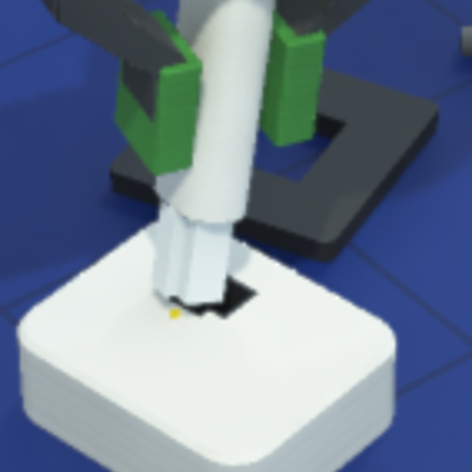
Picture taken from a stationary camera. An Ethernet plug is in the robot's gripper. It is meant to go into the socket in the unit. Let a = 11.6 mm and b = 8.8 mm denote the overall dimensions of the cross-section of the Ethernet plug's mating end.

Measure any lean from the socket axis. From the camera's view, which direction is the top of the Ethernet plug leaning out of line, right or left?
Right
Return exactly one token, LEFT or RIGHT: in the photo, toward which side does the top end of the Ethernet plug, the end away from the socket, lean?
RIGHT
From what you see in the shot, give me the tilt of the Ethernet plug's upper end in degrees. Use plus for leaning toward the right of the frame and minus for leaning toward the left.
8°
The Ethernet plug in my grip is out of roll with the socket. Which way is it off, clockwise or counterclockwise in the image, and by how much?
Clockwise, by 22°.
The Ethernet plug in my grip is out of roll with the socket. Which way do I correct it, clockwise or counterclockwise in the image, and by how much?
Counterclockwise, by 22°.
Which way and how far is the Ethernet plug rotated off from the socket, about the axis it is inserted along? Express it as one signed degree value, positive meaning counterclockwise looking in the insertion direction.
-22°
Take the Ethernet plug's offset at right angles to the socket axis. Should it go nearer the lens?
No
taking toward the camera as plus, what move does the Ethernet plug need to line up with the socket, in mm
-3.0 mm
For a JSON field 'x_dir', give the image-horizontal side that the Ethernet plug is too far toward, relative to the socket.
left
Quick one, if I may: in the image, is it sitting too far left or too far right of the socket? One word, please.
left
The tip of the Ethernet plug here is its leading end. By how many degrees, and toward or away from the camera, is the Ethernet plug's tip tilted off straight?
16 degrees, toward the camera.
